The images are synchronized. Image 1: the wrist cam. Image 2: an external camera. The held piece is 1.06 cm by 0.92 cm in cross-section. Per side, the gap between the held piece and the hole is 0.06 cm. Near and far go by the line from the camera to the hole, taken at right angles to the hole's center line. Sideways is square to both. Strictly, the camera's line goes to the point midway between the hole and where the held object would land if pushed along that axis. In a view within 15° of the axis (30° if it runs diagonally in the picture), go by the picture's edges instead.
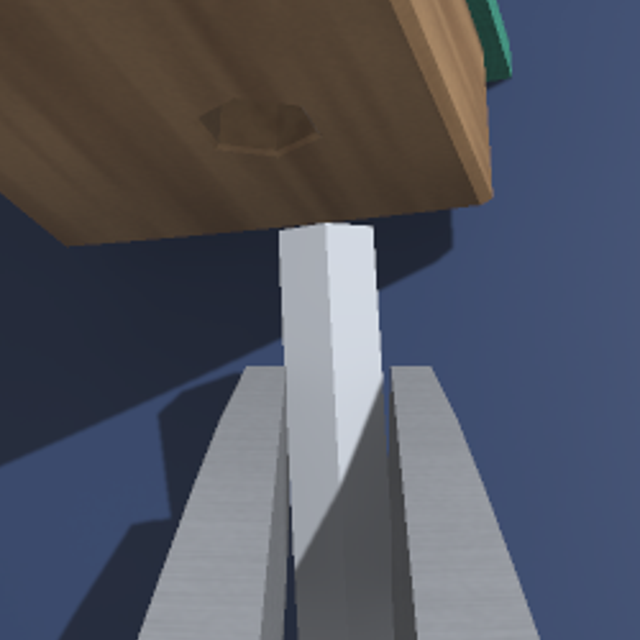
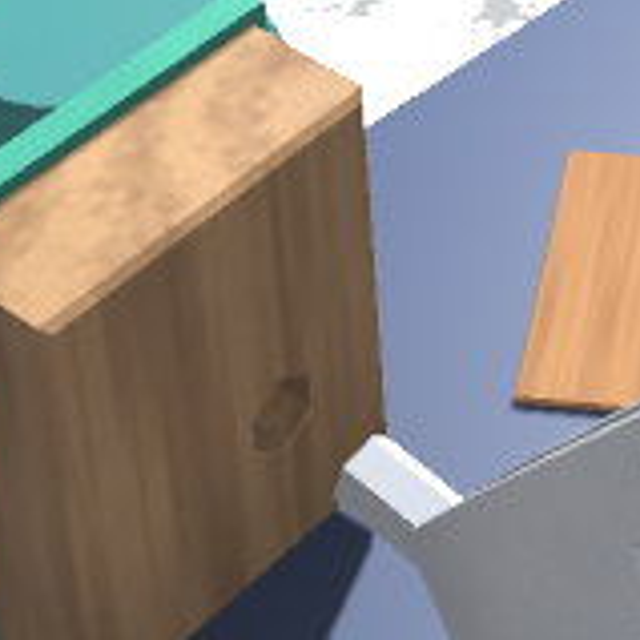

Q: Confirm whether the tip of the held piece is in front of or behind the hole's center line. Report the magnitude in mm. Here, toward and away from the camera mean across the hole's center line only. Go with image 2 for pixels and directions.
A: 9 mm behind
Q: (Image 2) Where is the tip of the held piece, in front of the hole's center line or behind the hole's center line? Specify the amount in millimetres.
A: 9 mm behind
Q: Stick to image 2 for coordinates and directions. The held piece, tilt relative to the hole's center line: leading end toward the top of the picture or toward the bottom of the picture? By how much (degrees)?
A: 6° up
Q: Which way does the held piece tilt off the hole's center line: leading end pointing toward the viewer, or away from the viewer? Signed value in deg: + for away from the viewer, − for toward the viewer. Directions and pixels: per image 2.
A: -9
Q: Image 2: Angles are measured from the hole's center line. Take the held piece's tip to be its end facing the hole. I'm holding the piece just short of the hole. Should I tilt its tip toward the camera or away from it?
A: Away from the camera.
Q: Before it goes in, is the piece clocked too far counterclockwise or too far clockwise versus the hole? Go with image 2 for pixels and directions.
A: clockwise
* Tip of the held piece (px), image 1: (325, 234)
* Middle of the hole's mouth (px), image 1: (257, 128)
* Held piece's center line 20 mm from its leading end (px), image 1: (336, 435)
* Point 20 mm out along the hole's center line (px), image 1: (250, 323)
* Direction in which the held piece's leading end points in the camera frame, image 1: [-0.05, -0.92, 0.38]
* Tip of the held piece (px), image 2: (360, 467)
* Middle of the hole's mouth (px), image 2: (284, 414)
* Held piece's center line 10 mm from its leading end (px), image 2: (417, 513)
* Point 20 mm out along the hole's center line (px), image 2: (398, 489)
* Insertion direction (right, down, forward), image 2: [-0.78, -0.34, 0.52]
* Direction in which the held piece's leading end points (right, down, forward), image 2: [-0.77, -0.49, 0.40]
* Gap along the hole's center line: 8 mm
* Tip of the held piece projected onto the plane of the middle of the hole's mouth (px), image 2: (313, 436)
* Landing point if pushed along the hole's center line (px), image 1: (326, 158)
